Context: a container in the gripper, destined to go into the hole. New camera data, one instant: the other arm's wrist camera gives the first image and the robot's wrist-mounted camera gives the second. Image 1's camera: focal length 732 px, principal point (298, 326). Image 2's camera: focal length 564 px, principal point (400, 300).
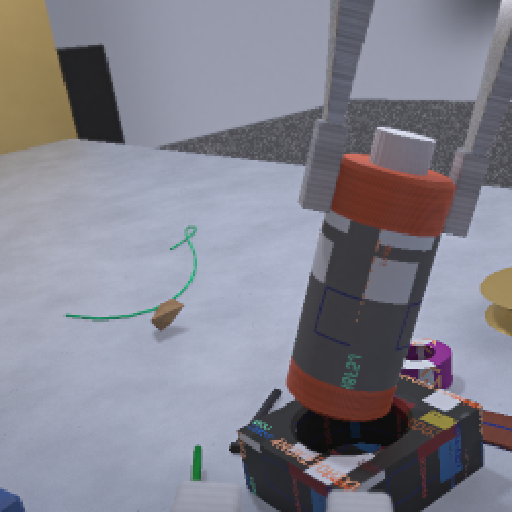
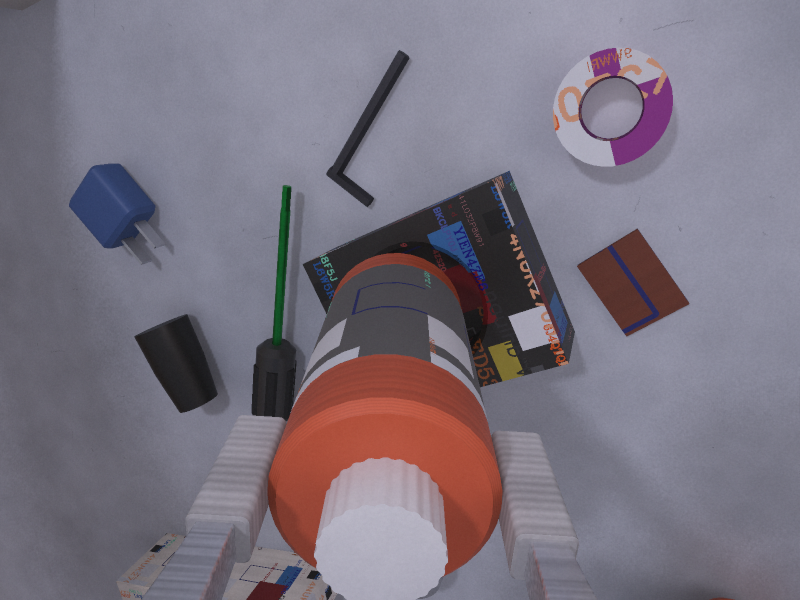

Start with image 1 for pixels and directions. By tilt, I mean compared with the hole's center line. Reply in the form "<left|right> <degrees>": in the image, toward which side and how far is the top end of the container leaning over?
right 19
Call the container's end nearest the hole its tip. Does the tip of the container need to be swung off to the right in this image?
Yes.
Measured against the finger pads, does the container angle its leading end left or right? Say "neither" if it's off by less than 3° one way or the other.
neither
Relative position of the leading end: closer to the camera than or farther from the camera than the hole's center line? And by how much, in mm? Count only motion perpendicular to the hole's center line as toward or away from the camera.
1.3 mm farther
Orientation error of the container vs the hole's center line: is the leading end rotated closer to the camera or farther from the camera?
closer
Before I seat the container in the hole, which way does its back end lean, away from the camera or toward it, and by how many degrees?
Away from the camera, by 3 degrees.
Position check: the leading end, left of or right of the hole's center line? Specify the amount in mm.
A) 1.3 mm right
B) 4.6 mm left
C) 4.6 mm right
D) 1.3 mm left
B
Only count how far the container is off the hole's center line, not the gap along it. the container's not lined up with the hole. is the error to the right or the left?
to the left
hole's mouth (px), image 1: (350, 420)
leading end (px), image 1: (337, 396)
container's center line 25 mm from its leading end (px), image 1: (351, 341)
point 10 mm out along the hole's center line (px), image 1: (348, 399)
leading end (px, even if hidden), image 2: (396, 313)
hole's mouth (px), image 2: (418, 310)
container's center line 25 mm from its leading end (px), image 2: (394, 345)
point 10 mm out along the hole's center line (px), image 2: (408, 320)
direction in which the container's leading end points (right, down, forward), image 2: [0.02, -0.35, 0.93]
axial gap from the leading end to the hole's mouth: 11.3 mm
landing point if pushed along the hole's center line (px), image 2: (407, 303)
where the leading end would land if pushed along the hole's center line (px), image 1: (339, 419)
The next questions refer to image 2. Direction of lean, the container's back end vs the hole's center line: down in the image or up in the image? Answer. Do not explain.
down
